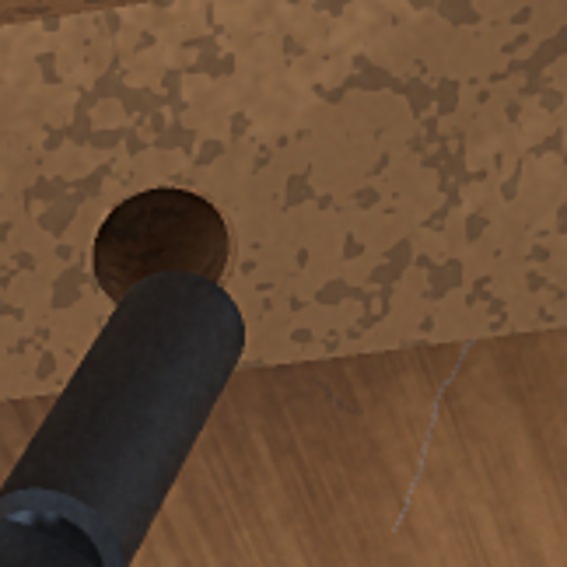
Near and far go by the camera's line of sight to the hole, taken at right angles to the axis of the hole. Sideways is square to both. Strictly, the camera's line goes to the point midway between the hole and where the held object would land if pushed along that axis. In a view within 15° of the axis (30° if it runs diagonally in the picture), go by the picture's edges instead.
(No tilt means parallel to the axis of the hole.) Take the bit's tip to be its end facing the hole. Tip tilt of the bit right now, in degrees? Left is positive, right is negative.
-23°
